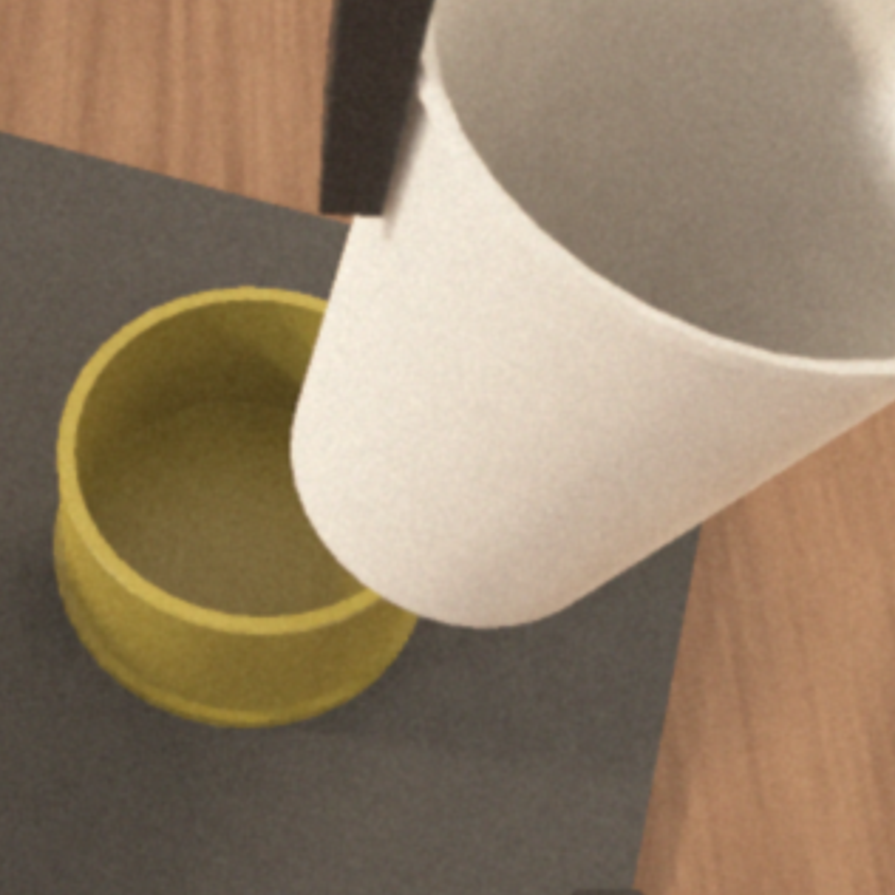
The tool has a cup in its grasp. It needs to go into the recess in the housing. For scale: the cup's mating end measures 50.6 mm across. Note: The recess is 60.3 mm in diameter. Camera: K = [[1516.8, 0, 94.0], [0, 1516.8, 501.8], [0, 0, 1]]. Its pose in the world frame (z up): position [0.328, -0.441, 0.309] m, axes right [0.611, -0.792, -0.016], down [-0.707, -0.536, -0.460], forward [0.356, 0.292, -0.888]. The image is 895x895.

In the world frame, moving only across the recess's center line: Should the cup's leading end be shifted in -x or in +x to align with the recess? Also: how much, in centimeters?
-x, 0.45 cm
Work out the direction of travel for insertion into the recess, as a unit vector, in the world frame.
[0.00, 0.00, -1.00]
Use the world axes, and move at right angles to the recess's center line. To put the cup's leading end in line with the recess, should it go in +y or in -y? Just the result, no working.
+y
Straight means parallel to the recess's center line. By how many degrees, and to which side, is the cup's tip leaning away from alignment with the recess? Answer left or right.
8 degrees, left
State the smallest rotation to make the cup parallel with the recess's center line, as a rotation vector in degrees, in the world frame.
[-7, -4, 0]
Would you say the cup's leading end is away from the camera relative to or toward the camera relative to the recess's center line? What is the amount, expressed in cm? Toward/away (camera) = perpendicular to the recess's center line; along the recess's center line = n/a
toward, 0.65 cm
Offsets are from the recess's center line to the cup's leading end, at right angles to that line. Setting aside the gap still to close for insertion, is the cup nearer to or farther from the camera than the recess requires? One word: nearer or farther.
nearer
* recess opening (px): [255, 449]
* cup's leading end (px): [459, 467]
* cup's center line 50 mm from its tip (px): [605, 273]
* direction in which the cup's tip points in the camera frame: [-0.13, 0.44, 0.89]
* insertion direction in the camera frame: [0.02, 0.46, 0.89]
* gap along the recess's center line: 2.20 cm
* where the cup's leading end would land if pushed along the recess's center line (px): [432, 533]
